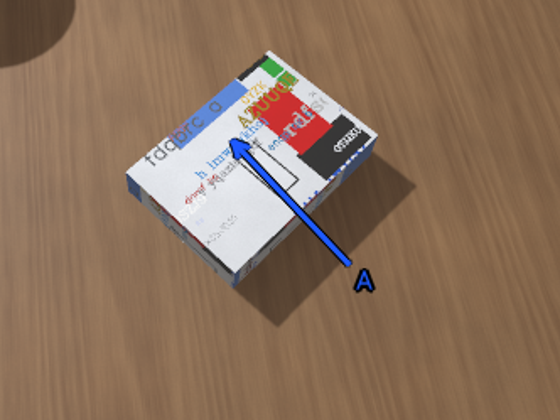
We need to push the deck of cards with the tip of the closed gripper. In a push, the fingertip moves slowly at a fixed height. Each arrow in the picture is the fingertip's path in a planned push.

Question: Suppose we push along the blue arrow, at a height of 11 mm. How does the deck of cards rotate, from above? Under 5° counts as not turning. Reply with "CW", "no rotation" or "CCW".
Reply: no rotation
